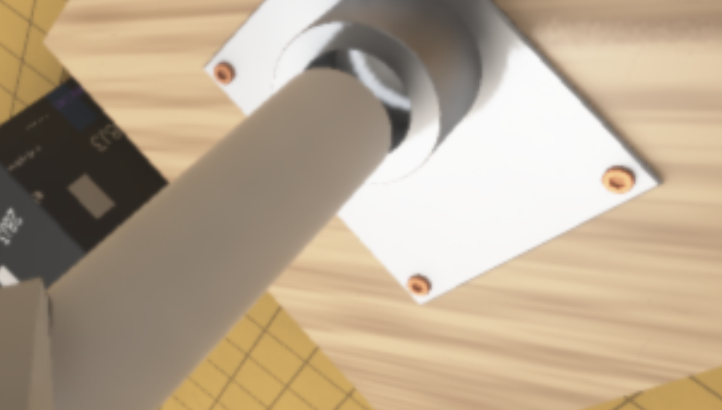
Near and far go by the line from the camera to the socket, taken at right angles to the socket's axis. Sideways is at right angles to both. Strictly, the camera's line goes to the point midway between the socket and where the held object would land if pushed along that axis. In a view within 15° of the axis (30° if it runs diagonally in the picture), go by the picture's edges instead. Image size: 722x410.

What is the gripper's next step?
It's lined up and straight, so push it straight in.
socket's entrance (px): (351, 106)
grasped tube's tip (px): (331, 125)
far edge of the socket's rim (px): (316, 139)
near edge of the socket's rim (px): (390, 69)
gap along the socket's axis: 9.0 mm
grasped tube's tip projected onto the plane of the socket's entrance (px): (351, 106)
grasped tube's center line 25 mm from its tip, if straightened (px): (269, 184)
